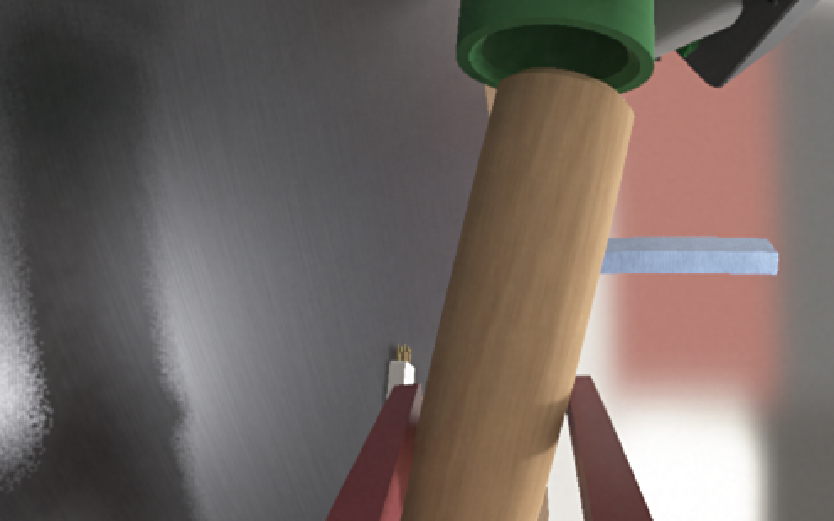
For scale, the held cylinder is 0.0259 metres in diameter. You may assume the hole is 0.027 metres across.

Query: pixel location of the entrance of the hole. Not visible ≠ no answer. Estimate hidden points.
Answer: (554, 64)
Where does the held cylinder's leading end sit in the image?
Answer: (567, 94)
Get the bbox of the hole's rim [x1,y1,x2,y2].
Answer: [480, 30, 629, 91]
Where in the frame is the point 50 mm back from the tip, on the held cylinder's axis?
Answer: (506, 352)
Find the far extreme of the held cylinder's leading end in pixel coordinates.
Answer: (565, 114)
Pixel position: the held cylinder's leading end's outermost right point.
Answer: (624, 108)
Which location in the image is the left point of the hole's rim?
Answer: (480, 61)
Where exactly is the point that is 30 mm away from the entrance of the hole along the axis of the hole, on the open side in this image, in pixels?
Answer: (546, 219)
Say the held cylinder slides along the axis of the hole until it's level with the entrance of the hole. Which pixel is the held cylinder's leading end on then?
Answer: (568, 74)
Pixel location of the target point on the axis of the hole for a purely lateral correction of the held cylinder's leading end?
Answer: (553, 85)
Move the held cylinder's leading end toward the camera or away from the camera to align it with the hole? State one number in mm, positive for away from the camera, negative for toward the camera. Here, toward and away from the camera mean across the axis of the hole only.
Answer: -4
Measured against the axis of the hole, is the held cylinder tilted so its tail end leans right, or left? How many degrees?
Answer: Left, 9°
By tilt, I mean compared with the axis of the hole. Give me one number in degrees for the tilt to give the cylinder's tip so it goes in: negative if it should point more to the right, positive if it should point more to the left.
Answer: +9°
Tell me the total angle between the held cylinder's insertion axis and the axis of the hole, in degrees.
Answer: 9°
